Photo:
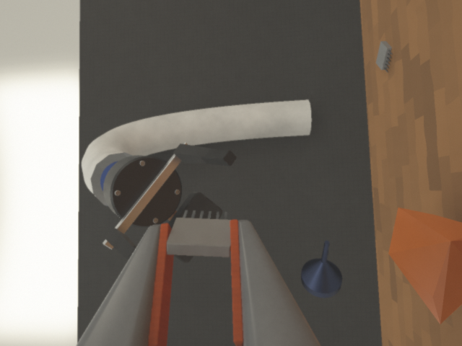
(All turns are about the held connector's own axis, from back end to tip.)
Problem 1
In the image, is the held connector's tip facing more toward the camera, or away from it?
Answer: away

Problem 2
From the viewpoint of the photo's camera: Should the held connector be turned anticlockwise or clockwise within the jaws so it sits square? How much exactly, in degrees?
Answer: anticlockwise, 6°

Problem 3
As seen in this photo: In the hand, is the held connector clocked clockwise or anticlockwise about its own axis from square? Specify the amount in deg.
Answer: clockwise, 6°

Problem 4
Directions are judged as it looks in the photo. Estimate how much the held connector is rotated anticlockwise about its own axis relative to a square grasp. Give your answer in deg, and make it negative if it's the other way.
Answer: -6
